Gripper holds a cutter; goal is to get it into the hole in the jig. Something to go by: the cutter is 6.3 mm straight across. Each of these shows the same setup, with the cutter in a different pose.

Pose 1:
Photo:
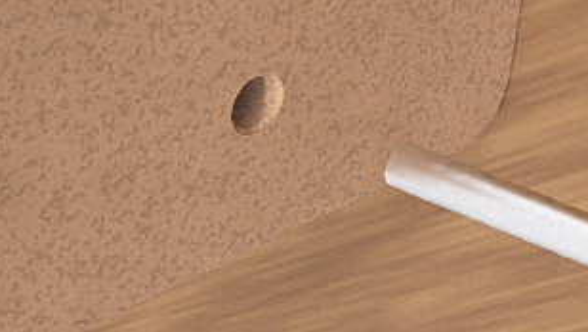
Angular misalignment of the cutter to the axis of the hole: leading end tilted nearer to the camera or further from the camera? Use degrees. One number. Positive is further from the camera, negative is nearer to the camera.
-1
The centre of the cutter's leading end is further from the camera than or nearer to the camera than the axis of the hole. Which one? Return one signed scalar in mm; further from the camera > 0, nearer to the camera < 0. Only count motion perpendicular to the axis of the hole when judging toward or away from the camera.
3
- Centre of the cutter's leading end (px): (396, 162)
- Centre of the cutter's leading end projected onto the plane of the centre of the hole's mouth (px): (278, 100)

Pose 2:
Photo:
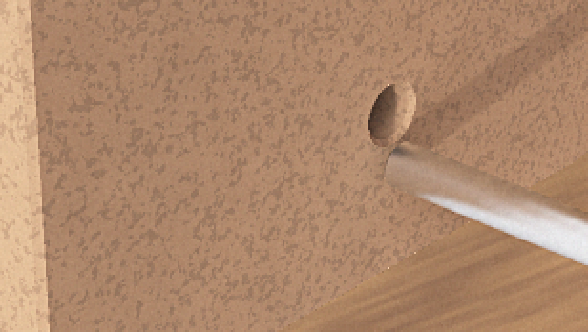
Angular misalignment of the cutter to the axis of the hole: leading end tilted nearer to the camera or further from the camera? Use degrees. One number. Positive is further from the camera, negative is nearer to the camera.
-3
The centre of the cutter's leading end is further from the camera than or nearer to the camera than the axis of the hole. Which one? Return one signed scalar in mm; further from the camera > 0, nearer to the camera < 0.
3
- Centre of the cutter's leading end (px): (396, 162)
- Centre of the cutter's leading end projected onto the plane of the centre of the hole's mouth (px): (389, 159)

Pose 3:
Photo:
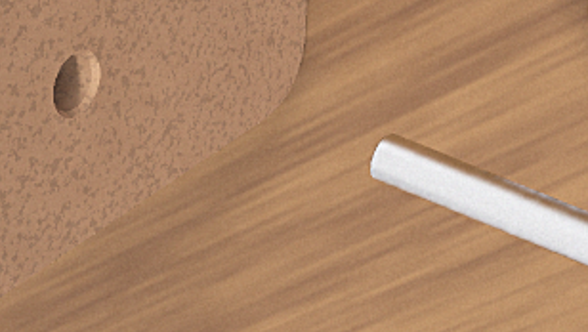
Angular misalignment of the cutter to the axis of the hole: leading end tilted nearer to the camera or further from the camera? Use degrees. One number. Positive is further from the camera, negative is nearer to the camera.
2
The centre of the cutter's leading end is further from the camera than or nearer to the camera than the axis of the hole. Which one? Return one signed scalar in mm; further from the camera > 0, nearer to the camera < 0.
3
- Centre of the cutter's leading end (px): (380, 154)
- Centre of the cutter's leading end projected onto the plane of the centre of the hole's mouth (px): (96, 74)

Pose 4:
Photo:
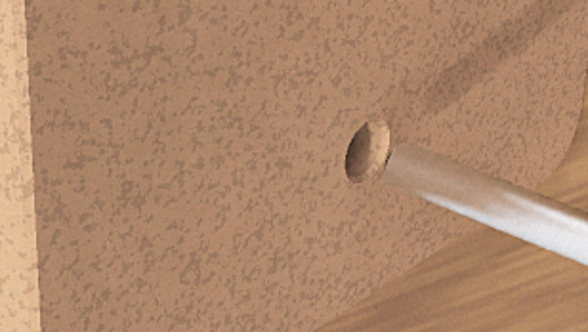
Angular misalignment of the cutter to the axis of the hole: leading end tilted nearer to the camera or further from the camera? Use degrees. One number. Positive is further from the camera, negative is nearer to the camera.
0
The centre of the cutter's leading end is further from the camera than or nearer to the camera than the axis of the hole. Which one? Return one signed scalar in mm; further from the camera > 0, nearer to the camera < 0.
0
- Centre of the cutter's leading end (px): (396, 162)
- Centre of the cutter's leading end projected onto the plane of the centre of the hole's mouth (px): (367, 151)

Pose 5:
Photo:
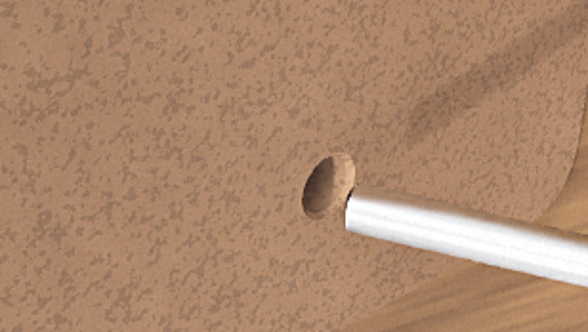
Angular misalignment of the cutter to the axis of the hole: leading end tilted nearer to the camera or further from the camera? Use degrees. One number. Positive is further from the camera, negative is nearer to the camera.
-16
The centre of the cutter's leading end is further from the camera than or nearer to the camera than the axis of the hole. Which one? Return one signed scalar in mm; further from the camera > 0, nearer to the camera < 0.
-1
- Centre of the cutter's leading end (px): (350, 205)
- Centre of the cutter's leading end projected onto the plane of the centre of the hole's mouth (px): (318, 190)

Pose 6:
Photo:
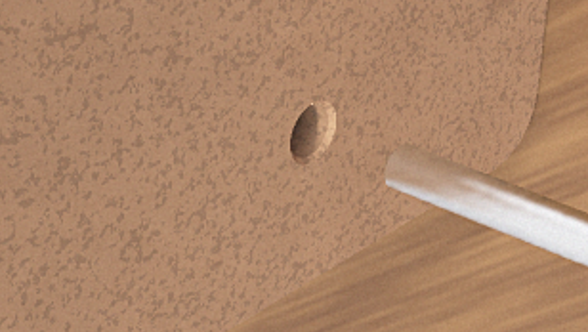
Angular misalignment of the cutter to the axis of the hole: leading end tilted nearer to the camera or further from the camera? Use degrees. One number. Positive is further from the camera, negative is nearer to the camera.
0
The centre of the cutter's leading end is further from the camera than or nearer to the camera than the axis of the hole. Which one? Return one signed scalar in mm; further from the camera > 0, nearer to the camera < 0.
0
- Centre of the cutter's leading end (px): (396, 164)
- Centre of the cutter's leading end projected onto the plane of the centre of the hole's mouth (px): (315, 132)

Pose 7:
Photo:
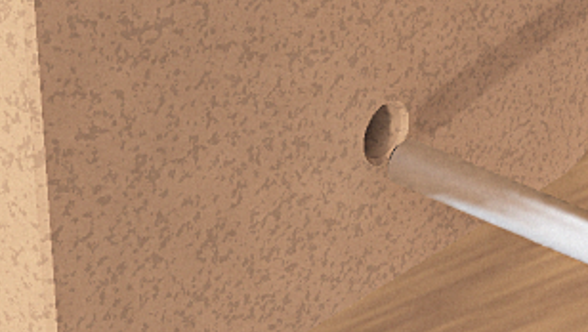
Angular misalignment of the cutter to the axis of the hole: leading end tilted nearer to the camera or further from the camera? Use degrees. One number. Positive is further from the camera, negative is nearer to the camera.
-2
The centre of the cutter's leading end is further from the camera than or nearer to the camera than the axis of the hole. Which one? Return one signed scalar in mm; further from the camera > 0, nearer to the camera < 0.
1
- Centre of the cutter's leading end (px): (399, 159)
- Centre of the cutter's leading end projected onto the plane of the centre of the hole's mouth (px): (381, 152)
